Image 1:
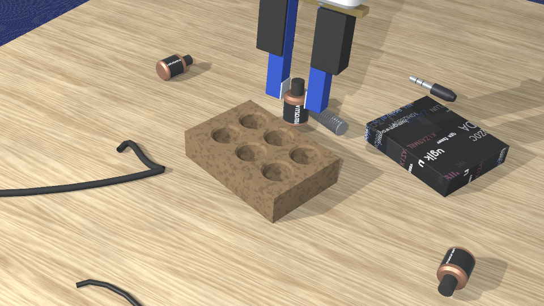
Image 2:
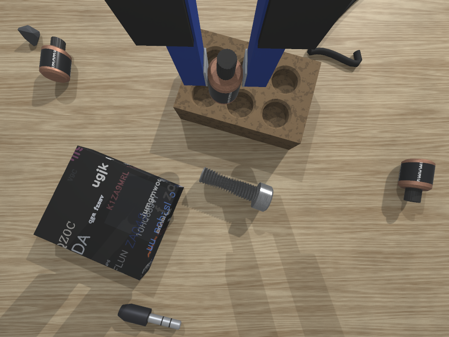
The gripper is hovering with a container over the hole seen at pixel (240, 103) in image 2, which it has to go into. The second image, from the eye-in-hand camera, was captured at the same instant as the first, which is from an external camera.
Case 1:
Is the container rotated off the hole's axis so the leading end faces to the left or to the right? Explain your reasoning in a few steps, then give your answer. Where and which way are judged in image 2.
Leading end at (223, 90)
30 mm back along its center line: (226, 68)
If it were straight, that would be at (223, 64)
The difference has a component of 2.9 px to the right
At about 1.68 px/mm, that's 2.9 / 1.68 = 1.7 mm
Its top leans asin(1.7 / 30) = 3° that way, so its leading end points to the left
Final answer: Left
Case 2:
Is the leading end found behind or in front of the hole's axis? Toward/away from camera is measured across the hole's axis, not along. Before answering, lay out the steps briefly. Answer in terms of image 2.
Image 2: leading end at (223, 90), hole at (240, 103)
Image 1: leading end at (295, 121), hole at (278, 136)
Let g be the gap along the axis, d the offset away from image 2's camera, and s the offset to the right in image 2
s ≈ -14.8 mm
In image 2 it looks 6.5 mm out along the axis: 0.44 g + 0.89 d + 0.09 s = 6.5
In image 1 it looks 14.0 mm out along the axis: 0.8 g - 0.5 d + 0.34 s = 14.0
Solving: g = 22.4 mm, d = -2.3 mm
Final answer: In front
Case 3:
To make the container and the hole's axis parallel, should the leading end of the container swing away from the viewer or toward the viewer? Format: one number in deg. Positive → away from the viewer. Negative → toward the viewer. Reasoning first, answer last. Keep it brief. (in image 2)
Leading end at (223, 90)
30 mm back along its center line: (226, 68)
If it were straight, that would be at (223, 64)
The difference has a component of 4.0 px toward the viewer
At about 1.59 px/mm, that's 4.0 / 1.59 = 2.5 mm
Its top leans asin(2.5 / 30) = 5° that way, so its leading end points away from the viewer
Final answer: -5
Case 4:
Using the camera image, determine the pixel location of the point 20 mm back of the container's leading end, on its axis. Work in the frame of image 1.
(296, 100)
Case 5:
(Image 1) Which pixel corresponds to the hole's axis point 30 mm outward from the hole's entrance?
(280, 109)
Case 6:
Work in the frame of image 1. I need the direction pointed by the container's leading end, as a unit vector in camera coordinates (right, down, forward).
[-0.04, 0.84, 0.54]
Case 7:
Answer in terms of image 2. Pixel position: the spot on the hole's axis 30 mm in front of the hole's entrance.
(244, 84)
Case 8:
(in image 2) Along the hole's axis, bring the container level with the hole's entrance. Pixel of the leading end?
(223, 104)
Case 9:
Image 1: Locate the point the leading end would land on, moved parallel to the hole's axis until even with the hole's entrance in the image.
(293, 141)
